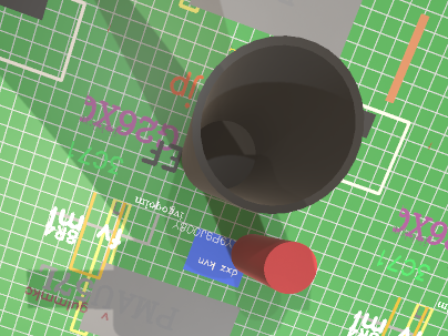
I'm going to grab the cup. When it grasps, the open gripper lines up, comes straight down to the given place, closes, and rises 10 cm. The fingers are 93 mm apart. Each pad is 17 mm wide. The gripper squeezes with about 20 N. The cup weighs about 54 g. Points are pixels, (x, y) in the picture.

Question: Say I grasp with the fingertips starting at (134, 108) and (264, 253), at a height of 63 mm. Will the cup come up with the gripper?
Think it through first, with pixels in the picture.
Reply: Way in: clear.
The fingers overlap it by 22 mm from their tips.
They meet a corner or a slope.
That's too steep for friction to hold.
Answer: No.
